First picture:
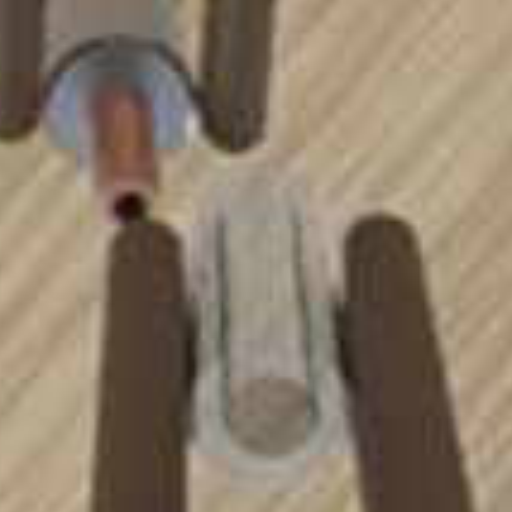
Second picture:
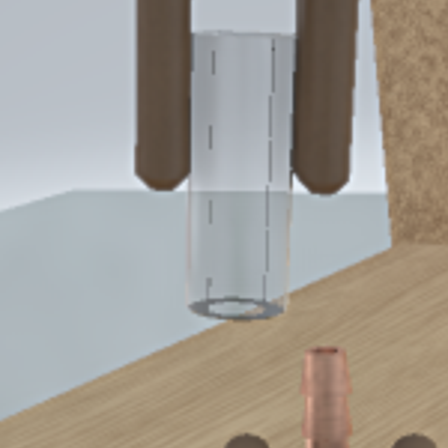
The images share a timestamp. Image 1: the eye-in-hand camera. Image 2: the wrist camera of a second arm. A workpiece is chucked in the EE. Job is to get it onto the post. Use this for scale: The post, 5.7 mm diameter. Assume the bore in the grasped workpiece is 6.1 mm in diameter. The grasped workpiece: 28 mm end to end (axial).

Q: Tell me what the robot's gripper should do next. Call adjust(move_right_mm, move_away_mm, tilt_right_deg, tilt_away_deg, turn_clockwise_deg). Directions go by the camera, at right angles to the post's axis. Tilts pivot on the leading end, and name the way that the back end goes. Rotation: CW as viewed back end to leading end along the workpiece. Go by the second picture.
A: adjust(9.3, 1.1, -4, 0, 0)
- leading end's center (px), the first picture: (258, 226)
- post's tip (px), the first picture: (130, 207)
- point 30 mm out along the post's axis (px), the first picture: (151, 406)
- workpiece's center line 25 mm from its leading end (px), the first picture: (269, 393)
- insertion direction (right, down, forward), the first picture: [-0.09, -0.43, 0.90]
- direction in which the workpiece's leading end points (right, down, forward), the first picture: [-0.02, -0.43, 0.90]
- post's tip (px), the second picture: (325, 350)
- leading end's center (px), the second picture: (236, 308)
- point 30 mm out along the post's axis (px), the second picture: (318, 63)
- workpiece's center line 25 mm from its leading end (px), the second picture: (243, 65)
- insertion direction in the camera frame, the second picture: [0.03, 0.95, 0.33]
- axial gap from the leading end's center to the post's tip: 5.2 mm
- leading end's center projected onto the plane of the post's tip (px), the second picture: (238, 356)
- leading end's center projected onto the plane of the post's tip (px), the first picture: (251, 197)
